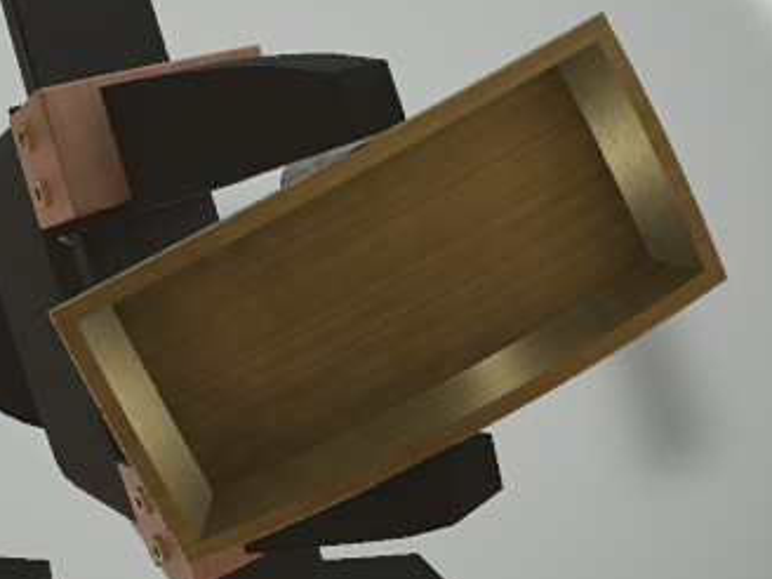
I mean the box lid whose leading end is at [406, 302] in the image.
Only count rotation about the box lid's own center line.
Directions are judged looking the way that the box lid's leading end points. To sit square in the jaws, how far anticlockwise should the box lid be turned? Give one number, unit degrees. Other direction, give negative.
+11.1
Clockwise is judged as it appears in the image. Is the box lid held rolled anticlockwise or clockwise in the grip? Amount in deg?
anticlockwise, 11.1°
